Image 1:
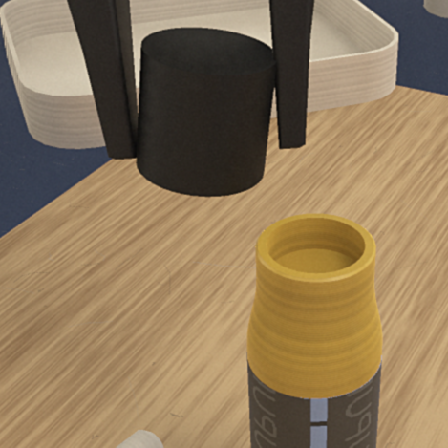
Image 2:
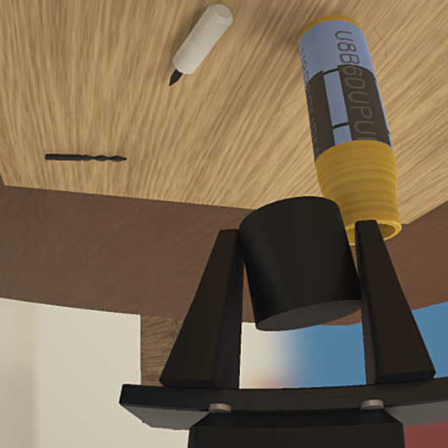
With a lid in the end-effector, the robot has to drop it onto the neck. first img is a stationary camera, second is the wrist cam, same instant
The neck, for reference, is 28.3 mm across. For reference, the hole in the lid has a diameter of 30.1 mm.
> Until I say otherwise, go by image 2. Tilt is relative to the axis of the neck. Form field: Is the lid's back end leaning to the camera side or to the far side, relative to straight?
The back end leans 2° to the camera side.
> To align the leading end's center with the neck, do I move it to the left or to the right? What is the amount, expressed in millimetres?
Right, 27 mm
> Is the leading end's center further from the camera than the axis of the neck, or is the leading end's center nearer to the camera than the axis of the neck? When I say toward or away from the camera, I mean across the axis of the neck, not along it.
Nearer
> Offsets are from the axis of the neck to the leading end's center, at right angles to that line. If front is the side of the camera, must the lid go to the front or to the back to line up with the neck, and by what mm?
To the back, 33 mm.
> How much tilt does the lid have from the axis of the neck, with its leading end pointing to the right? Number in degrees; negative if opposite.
-7
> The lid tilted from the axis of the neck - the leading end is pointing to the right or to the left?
Left
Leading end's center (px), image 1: (200, 166)
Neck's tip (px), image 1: (315, 244)
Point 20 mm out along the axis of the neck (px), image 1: (316, 169)
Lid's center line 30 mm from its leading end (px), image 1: (209, 56)
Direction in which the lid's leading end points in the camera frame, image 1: [-0.14, 0.86, 0.49]
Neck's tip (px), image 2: (366, 234)
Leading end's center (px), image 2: (289, 221)
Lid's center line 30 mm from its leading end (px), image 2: (309, 311)
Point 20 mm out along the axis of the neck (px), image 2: (373, 283)
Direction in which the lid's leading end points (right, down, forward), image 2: [-0.18, -0.88, 0.44]
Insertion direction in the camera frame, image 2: [-0.06, -0.92, 0.38]
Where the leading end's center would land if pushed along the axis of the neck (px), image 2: (288, 211)
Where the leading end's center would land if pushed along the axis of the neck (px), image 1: (201, 178)
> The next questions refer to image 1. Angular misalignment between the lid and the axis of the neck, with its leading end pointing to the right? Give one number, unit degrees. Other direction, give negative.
-7
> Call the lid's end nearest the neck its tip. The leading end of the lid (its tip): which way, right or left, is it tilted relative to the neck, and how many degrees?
Left, 7°
